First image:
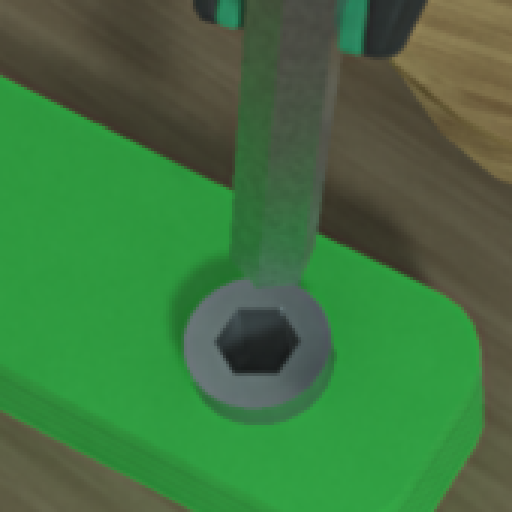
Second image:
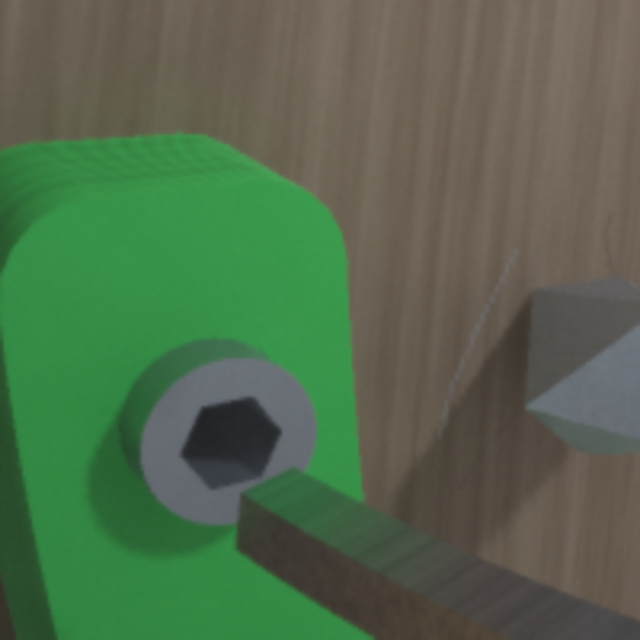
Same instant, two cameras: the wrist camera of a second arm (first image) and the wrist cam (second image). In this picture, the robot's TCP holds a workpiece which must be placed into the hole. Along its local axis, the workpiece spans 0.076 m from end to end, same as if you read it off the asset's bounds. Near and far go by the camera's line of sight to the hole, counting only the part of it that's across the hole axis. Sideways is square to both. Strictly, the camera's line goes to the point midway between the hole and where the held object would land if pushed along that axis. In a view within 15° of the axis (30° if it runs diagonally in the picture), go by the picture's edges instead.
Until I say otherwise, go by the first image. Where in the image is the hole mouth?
(257,341)

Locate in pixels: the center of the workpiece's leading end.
(271,254)

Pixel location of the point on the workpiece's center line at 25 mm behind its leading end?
(283,146)

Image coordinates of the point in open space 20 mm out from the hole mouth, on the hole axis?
(234,251)

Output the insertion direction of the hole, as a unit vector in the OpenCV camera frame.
[0.01, 0.37, 0.93]

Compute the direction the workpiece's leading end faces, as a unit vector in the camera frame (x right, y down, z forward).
[-0.15, 0.28, 0.95]

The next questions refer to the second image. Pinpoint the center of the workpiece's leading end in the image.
(283,521)

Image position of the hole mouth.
(231,443)

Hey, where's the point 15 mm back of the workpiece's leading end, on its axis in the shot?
(398,586)

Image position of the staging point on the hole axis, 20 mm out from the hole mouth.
(366,553)

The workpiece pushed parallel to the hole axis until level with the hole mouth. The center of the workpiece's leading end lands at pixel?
(189,437)

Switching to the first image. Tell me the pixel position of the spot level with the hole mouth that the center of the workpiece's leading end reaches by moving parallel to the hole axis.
(287,321)

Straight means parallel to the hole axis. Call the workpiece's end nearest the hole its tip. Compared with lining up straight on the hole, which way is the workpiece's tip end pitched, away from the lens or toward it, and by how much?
Away from the lens, 7°

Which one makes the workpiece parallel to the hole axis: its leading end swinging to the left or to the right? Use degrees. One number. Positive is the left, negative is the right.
-8

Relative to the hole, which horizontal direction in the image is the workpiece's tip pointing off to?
Left

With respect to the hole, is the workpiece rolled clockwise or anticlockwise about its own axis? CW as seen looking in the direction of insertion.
Anticlockwise

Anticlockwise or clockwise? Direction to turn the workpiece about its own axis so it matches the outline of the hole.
Clockwise

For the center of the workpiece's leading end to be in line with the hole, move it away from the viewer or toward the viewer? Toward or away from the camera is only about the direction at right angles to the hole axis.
Toward
